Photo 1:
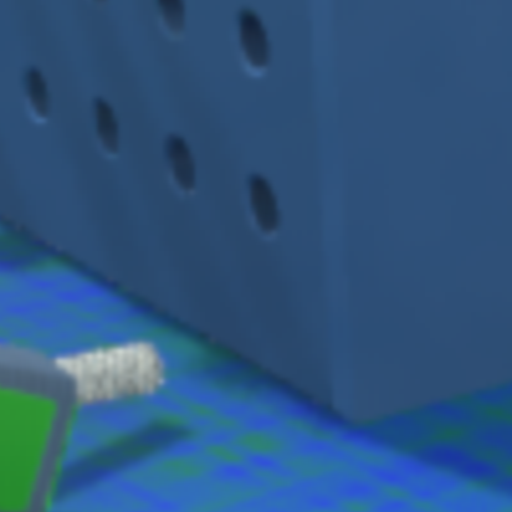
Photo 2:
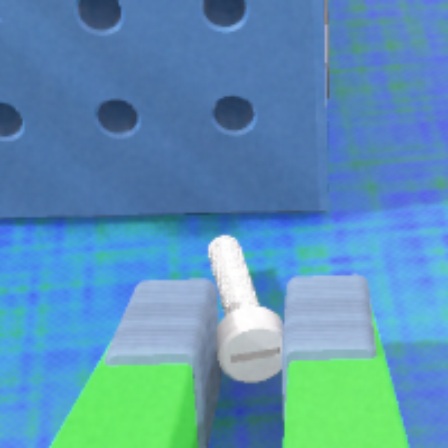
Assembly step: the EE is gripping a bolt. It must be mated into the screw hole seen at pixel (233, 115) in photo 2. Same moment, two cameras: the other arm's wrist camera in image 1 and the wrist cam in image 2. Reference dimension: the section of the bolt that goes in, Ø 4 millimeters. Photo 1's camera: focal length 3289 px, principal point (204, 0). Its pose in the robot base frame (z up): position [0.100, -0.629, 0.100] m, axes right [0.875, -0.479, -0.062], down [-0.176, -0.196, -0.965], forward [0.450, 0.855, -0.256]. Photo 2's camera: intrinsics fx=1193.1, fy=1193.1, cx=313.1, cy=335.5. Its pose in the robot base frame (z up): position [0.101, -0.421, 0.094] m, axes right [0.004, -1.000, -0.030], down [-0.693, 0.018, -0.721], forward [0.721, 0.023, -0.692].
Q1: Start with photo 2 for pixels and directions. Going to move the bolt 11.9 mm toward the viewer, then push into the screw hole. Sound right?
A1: Not yet. Tilt the bolt's tail end 11 degrees to the left and 10 degrees away from the viewer, pivoting on its tip. Then make that move, and guide it straight in.

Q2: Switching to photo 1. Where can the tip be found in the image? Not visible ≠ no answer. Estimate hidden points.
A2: (147, 367)

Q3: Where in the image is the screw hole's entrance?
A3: (260, 206)

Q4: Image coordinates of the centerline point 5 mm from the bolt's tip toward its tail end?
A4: (99, 376)

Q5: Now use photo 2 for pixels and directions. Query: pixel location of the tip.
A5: (223, 250)

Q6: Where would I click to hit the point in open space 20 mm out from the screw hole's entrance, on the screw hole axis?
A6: (224, 221)

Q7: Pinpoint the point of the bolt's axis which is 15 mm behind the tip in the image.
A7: (244, 319)

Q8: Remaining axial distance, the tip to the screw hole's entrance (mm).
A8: 10.5 mm

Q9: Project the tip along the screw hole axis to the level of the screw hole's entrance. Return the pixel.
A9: (228, 196)

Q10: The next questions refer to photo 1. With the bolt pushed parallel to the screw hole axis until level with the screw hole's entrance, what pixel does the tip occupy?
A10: (259, 338)

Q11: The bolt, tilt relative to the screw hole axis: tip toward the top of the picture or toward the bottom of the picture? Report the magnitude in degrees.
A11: 3 degrees down
